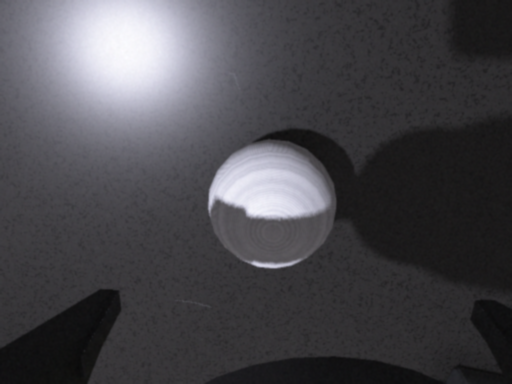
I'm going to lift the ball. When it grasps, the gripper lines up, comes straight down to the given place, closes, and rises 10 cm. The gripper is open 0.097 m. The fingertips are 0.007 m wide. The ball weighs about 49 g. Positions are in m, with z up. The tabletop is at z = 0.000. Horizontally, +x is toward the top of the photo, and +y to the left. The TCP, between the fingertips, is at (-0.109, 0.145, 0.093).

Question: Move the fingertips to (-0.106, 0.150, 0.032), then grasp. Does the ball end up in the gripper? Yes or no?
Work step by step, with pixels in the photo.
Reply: Open fingertips: (157, 204) and (391, 210)
Their height above the table: 0.032 m
Way in: clear.
The fingers overlap it by 0.022 m from their tips.
Width at the pads: 0.051 m
Once gripped, the pads press on it about 10° from head-on.
Weight: about 49 g
Center of mass: (271, 203), 0.001 m horizontally from the middle of where it's gripped
The pads can hold that.
Answer: Yes
